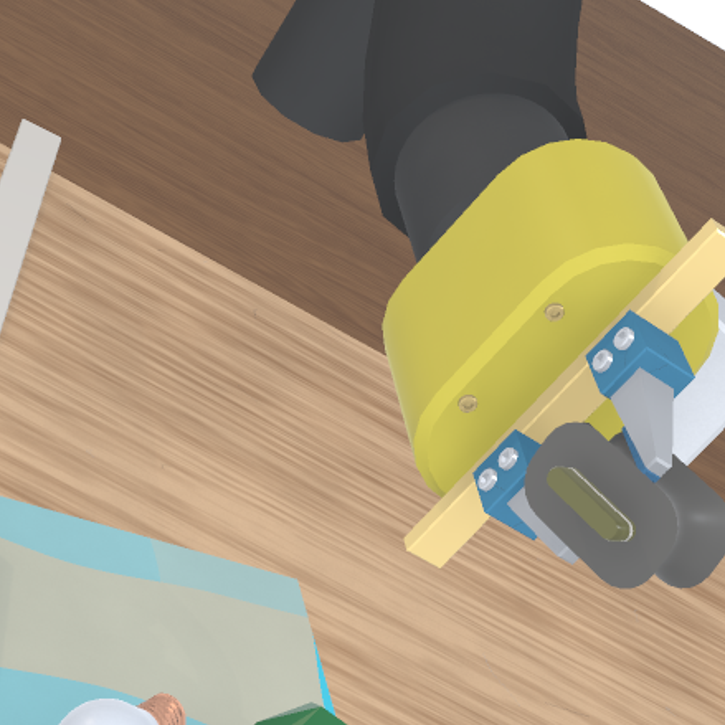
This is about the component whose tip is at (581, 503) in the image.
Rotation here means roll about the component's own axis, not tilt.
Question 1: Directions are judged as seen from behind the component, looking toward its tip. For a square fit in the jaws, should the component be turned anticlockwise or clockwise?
anticlockwise

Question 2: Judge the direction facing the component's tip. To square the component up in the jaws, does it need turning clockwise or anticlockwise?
clockwise
